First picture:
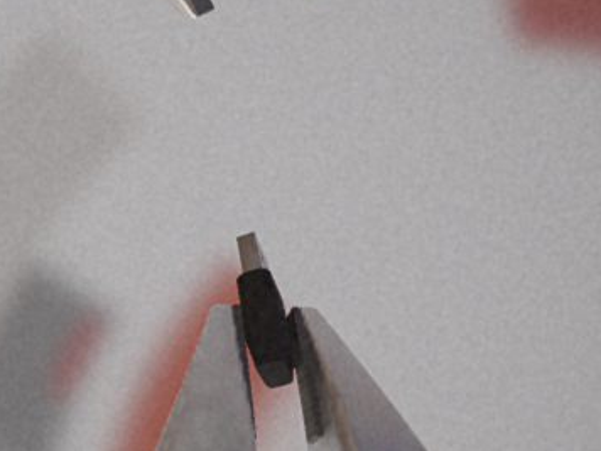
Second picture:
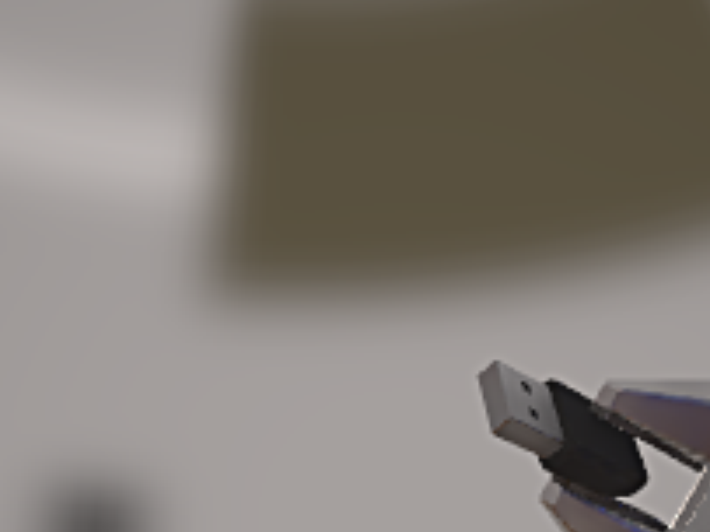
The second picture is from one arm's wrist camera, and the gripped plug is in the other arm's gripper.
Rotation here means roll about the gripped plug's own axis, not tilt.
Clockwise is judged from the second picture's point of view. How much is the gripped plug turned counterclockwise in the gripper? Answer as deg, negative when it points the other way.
-31
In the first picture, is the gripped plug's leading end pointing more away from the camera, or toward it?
away
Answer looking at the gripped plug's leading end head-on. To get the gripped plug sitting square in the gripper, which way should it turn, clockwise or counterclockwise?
counterclockwise
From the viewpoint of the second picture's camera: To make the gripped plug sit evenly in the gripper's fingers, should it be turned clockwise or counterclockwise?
counterclockwise
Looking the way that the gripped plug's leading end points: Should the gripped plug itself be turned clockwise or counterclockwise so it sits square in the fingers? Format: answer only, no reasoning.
clockwise
